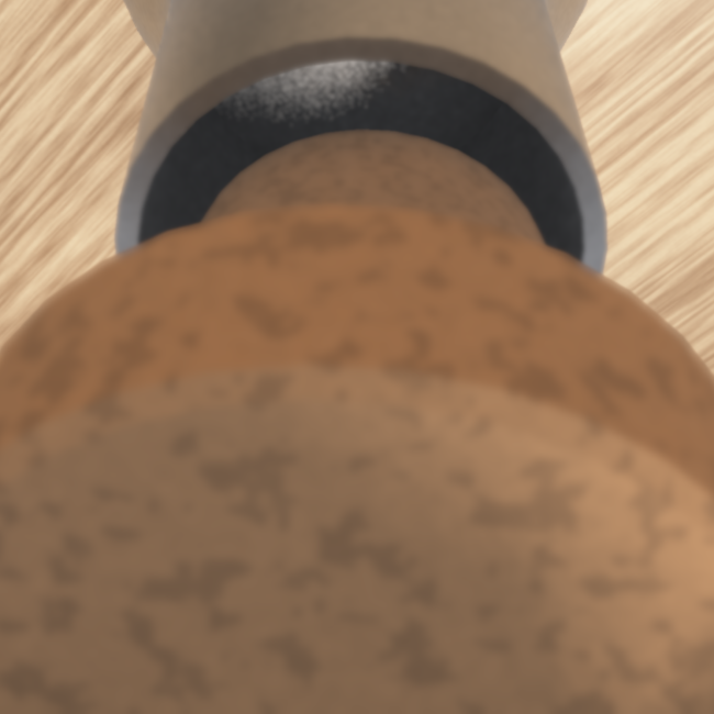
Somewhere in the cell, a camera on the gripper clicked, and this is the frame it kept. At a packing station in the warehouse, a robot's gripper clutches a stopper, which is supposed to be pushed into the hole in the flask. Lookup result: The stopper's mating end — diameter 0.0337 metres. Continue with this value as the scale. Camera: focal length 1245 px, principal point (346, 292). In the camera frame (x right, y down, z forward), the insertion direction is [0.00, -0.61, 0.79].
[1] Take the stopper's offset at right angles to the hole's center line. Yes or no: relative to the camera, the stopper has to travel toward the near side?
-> Yes

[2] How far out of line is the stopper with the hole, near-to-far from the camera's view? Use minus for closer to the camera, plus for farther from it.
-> +1 mm

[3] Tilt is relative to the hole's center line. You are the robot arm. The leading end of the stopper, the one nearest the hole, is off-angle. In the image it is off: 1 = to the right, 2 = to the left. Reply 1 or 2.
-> 1

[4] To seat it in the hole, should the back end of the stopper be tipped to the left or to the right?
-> right

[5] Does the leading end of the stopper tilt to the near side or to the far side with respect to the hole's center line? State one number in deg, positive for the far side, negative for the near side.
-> 2

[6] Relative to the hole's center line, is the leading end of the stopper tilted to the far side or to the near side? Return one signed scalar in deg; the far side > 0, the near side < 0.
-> 2

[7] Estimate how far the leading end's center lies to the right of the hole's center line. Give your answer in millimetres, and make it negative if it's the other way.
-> 1

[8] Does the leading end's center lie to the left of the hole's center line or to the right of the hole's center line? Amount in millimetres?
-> 1 mm right

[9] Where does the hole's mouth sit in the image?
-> (360, 261)

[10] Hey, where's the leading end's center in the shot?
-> (368, 289)

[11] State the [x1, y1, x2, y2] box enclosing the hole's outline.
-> [139, 60, 582, 422]

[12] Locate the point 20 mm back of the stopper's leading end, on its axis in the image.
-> (356, 468)

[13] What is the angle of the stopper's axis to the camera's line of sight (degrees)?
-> 35

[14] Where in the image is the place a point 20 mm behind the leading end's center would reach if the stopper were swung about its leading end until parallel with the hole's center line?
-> (373, 477)

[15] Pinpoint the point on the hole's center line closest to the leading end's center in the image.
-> (361, 276)

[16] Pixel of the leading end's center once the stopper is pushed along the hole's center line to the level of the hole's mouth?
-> (368, 273)
